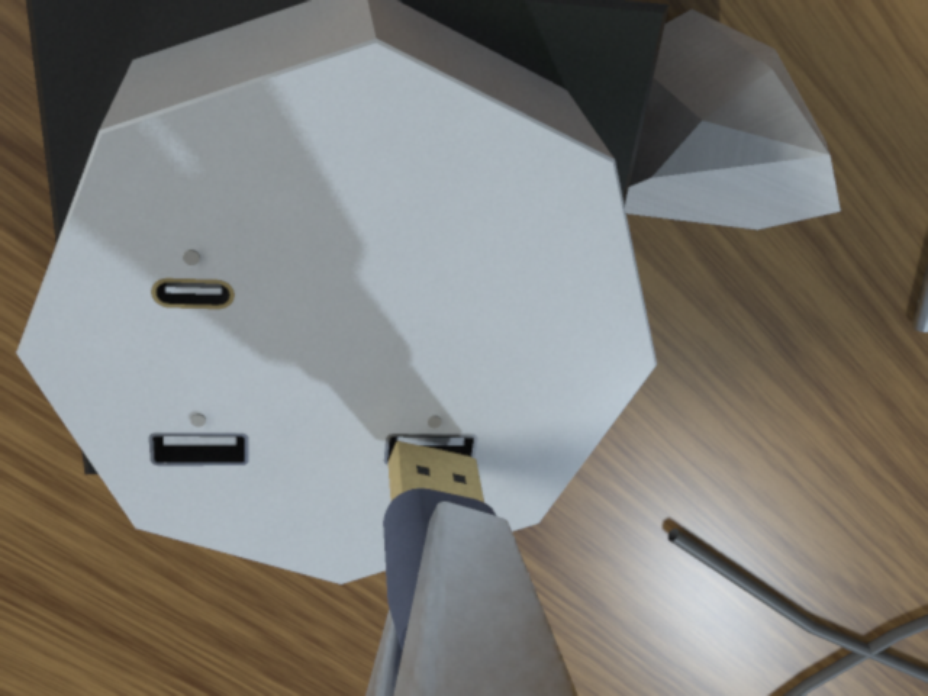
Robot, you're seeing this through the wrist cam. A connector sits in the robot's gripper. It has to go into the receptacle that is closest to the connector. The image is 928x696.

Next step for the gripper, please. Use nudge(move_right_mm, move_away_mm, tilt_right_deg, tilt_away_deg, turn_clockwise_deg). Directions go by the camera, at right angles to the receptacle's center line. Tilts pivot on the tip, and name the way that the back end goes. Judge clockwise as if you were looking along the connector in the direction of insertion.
nudge(0.1, 0.0, 1, 1, -15)

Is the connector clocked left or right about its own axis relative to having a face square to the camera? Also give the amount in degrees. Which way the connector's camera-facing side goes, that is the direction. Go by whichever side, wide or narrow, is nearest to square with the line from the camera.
26° right

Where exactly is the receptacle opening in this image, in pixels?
(430, 449)

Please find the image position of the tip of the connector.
(432, 460)

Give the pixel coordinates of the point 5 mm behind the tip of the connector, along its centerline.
(435, 483)

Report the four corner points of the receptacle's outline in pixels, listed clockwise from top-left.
(389, 436), (474, 436), (470, 462), (387, 462)

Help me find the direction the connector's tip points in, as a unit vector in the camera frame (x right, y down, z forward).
[-0.11, -0.54, 0.83]

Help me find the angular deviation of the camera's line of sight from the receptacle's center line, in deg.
40

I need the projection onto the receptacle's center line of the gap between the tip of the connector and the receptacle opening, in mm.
2

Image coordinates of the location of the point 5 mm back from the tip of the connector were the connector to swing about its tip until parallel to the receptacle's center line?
(436, 483)

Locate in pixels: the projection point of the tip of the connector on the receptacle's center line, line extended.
(432, 460)

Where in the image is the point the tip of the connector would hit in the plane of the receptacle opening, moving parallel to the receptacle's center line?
(430, 449)
